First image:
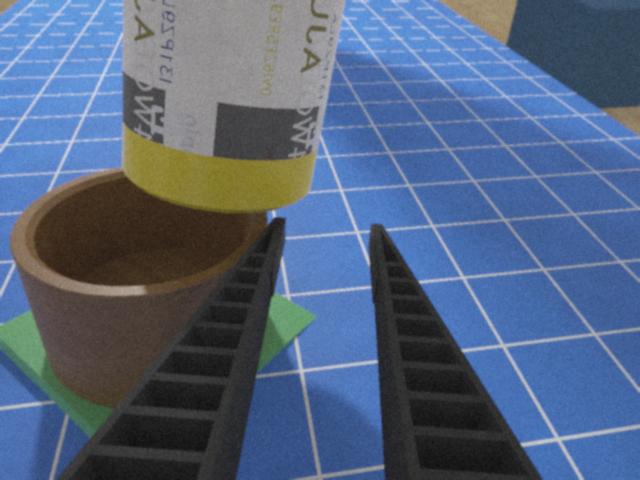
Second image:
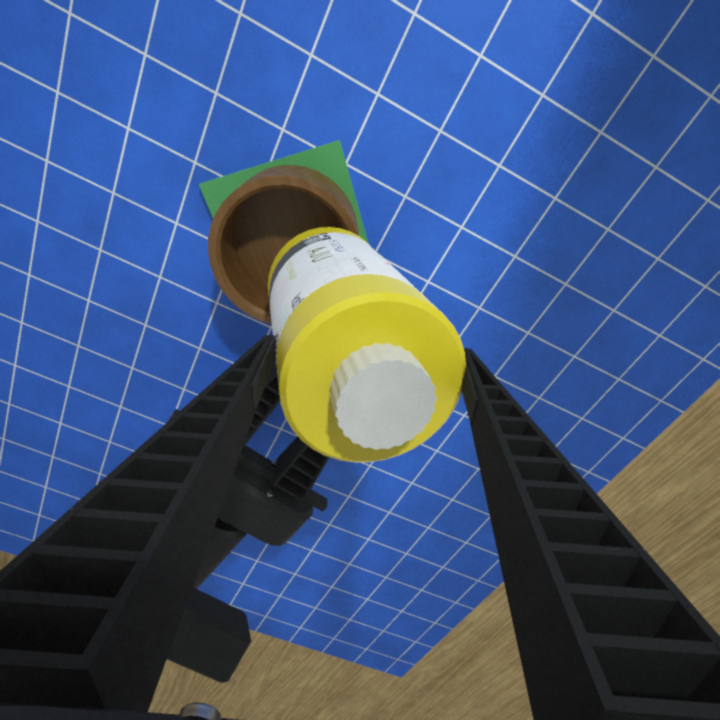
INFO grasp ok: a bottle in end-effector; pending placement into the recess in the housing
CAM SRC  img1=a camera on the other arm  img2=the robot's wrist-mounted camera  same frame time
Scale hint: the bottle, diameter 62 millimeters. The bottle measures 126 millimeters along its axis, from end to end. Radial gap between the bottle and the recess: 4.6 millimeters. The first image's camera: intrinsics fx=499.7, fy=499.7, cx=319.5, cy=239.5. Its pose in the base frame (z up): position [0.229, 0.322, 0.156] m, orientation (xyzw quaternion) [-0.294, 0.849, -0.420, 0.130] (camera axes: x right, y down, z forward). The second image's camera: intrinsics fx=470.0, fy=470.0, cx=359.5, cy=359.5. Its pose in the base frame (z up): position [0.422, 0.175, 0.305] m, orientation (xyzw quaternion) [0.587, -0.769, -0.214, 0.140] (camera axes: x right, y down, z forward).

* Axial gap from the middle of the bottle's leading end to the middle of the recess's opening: 15.3 mm
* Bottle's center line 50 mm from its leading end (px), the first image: [235, 18]
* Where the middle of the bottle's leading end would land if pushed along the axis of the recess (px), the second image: [327, 276]
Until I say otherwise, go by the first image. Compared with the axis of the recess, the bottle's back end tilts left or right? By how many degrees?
Right, 8°
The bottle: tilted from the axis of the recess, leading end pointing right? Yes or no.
No
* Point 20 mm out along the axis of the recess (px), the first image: [139, 164]
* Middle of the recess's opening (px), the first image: [147, 216]
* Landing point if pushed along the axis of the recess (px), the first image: [221, 214]
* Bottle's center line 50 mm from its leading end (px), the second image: [343, 318]
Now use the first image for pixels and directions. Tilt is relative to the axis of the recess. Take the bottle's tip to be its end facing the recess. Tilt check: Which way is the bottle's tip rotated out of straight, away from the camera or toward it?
The tip is rotated 6° toward the camera.
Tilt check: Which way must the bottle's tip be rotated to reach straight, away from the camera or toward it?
The tip must be rotated 6° away from the camera.
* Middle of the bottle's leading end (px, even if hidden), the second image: [326, 285]
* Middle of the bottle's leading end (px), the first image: [220, 176]
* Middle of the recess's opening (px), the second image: [285, 256]
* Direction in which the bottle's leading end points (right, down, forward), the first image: [-0.18, 0.88, 0.44]
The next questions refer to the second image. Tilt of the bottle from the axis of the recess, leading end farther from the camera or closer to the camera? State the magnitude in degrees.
Farther, 5°
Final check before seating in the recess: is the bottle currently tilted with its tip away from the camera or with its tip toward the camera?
It is tilted with its tip 5° away from the camera.
